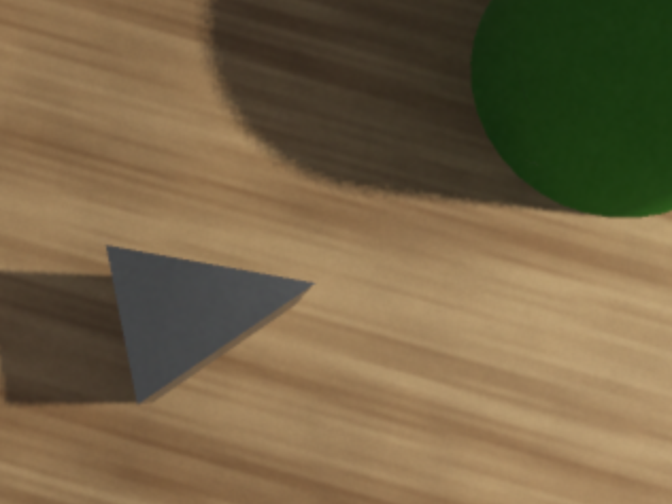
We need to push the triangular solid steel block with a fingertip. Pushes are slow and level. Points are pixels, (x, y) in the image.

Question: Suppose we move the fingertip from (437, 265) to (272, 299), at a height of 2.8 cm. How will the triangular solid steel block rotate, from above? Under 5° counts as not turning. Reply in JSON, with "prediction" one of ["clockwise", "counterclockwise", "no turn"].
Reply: {"prediction": "no turn"}
